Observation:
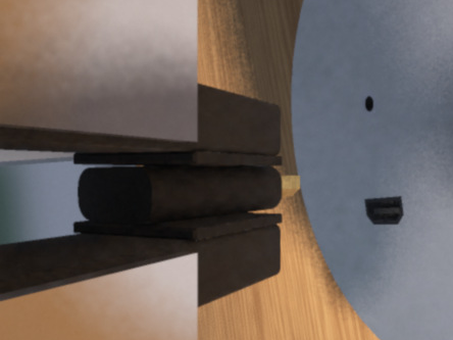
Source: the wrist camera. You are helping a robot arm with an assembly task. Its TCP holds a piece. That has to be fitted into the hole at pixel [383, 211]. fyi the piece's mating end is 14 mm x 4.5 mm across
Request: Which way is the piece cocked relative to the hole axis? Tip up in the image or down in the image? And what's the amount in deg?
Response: 1° down
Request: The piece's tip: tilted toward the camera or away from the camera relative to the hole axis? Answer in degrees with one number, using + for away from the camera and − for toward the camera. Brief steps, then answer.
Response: If it were straight, the piece would be seen about 68° from end-on
It's seen about 38° from end-on
Its tail end leans 68 - 38 = 30° toward the camera, so its tip points away from the camera
Answer: 30
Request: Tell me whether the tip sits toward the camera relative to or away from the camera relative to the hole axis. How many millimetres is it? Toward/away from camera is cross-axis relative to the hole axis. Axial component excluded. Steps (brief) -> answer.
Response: Tip at (274, 185), hole at (383, 211)
Gap along the axis ≈ 30.6 mm
Pushed straight in, it lands at (386, 172)
Its miss has a component of 8.3 px toward the camera
Scale that way ≈ 2.26 px/mm
Offset = 8.3 / 2.26 = 3.7 mm
Answer: 3.7 mm toward
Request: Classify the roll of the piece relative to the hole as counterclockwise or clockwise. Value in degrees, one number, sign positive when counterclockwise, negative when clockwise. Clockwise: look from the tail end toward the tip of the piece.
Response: -7
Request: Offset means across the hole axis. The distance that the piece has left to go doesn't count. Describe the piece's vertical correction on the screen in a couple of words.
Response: Move it down
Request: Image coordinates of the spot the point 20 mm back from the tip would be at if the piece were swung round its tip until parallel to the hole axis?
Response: (182, 196)
